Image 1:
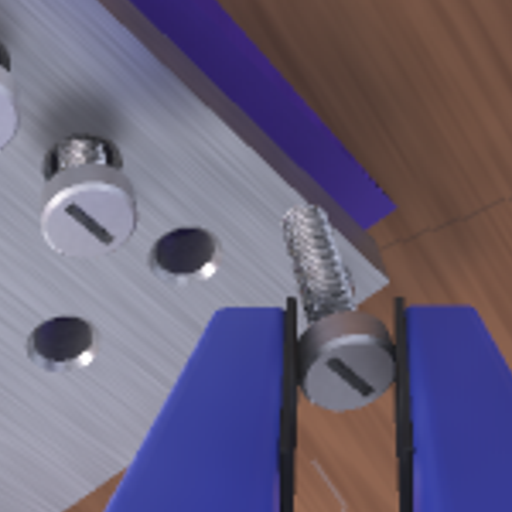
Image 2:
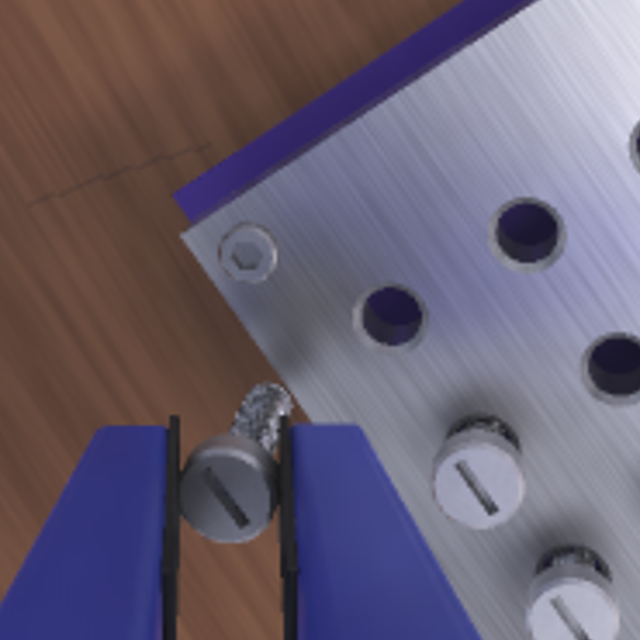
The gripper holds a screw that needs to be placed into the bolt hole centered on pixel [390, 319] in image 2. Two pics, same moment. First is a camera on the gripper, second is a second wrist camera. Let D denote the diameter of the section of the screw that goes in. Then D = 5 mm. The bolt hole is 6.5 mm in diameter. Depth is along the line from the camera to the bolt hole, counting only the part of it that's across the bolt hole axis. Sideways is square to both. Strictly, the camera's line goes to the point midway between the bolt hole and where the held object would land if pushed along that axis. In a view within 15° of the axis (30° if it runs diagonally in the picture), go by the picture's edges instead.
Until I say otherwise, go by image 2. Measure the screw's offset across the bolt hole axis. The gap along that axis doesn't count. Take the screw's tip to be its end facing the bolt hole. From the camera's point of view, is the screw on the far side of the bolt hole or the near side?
The far side

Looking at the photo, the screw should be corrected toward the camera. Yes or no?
Yes

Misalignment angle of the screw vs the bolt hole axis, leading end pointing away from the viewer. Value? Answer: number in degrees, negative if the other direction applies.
0
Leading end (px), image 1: x=304, y=221
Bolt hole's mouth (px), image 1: x=186, y=256
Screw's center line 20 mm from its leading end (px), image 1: x=343, y=354
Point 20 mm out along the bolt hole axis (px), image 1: x=212, y=387
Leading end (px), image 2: x=269, y=403
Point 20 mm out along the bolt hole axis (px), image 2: x=367, y=388
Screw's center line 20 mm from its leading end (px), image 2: x=231, y=484
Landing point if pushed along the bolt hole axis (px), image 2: x=279, y=381
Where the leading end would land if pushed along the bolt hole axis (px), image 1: x=293, y=184

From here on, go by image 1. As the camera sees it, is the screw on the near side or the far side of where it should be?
the near side

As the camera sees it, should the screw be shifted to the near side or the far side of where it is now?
the far side

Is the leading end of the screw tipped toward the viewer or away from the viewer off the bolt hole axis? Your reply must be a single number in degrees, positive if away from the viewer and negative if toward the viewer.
0
